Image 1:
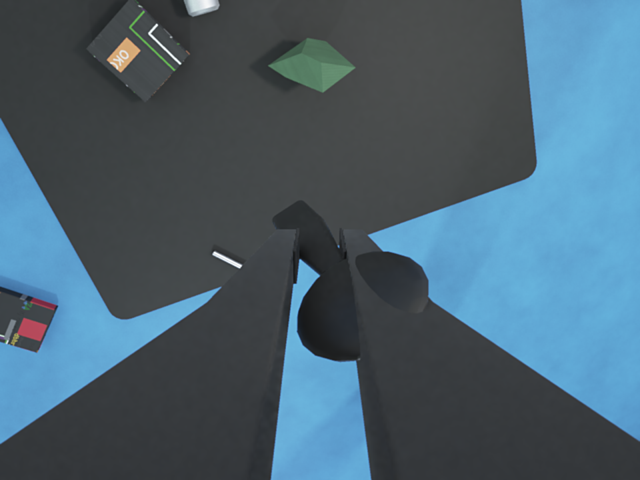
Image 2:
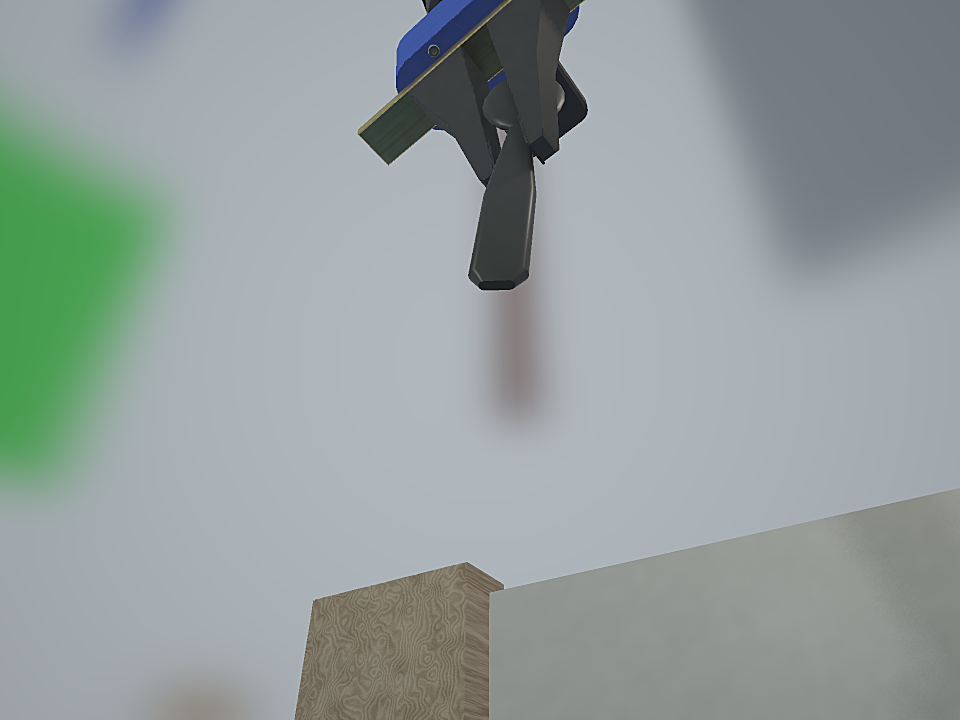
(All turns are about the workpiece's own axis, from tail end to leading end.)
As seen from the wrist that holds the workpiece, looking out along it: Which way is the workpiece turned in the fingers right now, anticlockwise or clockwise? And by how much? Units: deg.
31° anticlockwise
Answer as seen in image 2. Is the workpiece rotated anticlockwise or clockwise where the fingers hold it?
Clockwise
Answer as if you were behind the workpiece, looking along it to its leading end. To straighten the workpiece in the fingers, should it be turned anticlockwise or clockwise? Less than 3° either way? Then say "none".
Clockwise
